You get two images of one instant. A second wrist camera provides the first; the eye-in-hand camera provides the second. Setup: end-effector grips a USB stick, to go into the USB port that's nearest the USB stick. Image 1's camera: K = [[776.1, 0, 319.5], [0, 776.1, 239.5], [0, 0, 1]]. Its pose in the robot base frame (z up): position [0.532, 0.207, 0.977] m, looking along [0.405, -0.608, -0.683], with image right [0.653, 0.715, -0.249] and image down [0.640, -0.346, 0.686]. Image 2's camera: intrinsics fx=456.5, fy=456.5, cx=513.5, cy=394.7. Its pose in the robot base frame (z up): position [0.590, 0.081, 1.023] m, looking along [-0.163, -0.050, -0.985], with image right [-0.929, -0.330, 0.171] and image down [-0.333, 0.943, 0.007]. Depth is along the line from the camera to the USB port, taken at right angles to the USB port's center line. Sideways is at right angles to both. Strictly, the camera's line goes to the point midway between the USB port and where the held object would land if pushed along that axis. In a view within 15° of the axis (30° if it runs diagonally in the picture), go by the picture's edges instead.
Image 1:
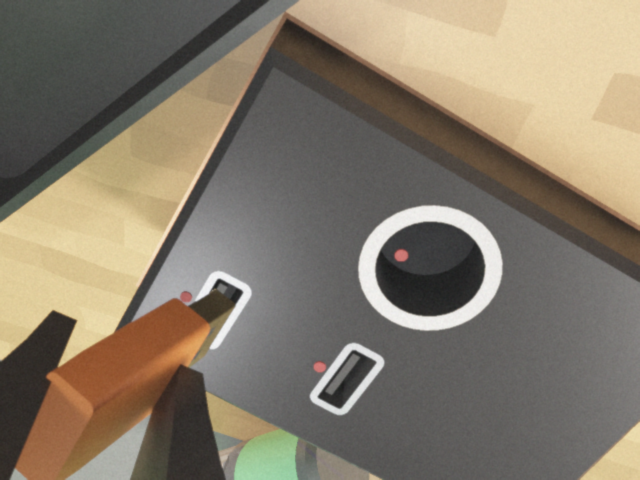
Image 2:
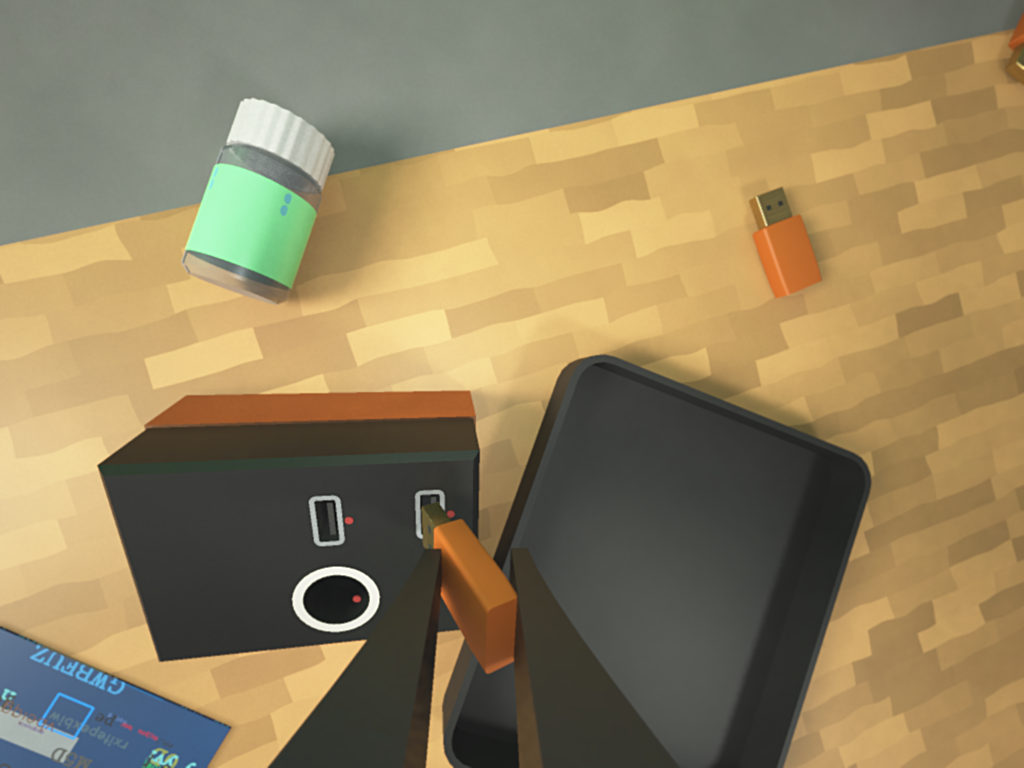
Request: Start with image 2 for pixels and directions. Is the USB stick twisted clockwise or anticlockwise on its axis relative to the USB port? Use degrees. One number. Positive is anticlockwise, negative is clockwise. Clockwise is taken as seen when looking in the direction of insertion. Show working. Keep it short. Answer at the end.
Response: Across its tip, its midline runs from (421, 525) to (438, 520)
Matched to the USB port, that would run from (421, 525) to (438, 520)
So it's rolled about 0°
So: 0
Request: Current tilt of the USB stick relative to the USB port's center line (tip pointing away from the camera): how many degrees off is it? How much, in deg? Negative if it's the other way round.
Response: 0
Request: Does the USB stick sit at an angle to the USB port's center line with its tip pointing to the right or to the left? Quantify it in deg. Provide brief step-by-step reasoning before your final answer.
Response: Tip at (430, 523)
30 mm back along its center line: (482, 605)
If it were straight, that would be at (429, 616)
The difference has a component of 53.5 px to the right
At about 5.06 px/mm, that's 53.5 / 5.06 = 10.6 mm
Its back end leans asin(10.6 / 30) = 21° that way, so its tip points to the left
So: Left, 21 degrees
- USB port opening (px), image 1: (214, 311)
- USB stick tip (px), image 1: (210, 322)
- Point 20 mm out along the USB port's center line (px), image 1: (186, 385)
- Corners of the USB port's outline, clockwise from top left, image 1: (218, 276), (245, 290), (211, 344), (185, 330)
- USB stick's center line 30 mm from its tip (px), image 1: (93, 403)
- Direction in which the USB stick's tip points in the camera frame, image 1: [0.38, -0.25, 0.89]
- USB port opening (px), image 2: (430, 514)
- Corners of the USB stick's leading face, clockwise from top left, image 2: (421, 505), (438, 501), (438, 539), (422, 545)
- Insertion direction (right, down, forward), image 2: [-0.17, -0.35, 0.92]
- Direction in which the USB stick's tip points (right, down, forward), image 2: [-0.50, -0.33, 0.80]
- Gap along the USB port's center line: 3.6 mm
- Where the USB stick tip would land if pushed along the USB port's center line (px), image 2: (430, 514)
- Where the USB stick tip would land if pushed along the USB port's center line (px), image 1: (214, 310)
